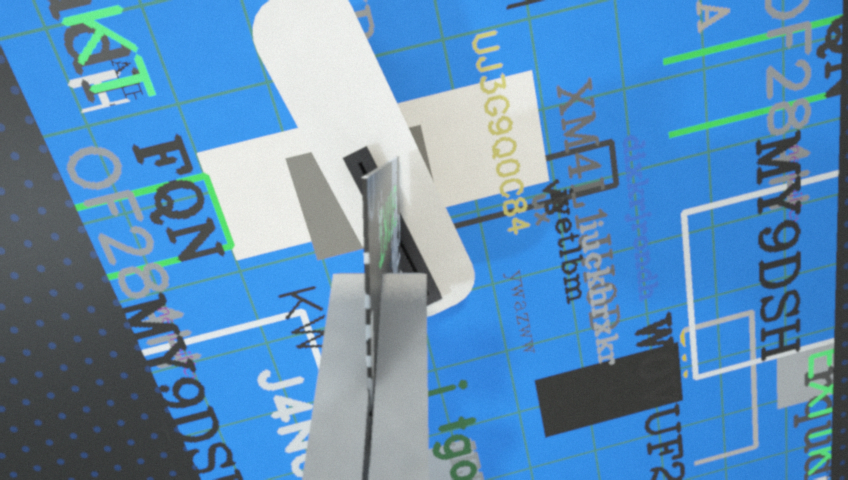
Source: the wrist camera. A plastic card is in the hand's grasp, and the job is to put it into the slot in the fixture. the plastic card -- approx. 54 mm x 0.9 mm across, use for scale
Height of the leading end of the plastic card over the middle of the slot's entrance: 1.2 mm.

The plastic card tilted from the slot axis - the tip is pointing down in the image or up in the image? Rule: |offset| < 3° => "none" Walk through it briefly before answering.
Tip at (398, 233)
50 mm back along its center line: (386, 274)
If it were straight, that would be at (409, 281)
The difference has a component of 7.3 px up in the image
At about 3.79 px/mm, that's 7.3 / 3.79 = 1.9 mm
Its rear end leans asin(1.9 / 50) = 2° that way, so its tip points down in the image
Final answer: none
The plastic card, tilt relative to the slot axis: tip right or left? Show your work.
Tip at (398, 233)
50 mm back along its center line: (386, 274)
If it were straight, that would be at (409, 281)
The difference has a component of 22.7 px left
At about 4.01 px/mm, that's 22.7 / 4.01 = 5.7 mm
Its rear end leans asin(5.7 / 50) = 7° that way, so its tip points right
Final answer: Right
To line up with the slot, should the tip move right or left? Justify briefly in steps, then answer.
Tip at (398, 233), slot at (395, 232)
Gap along the axis ≈ 1.2 mm
Pushed straight in, it lands at (398, 232)
Its miss has a component of 3.4 px right
Scale that way ≈ 2.8 px/mm
Offset = 3.4 / 2.8 = 1.2 mm
Final answer: Left
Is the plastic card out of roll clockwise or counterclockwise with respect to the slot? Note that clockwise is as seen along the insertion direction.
Clockwise
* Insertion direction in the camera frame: [-0.10, -0.26, 0.96]
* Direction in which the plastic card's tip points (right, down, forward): [0.02, -0.23, 0.97]
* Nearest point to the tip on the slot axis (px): (395, 232)
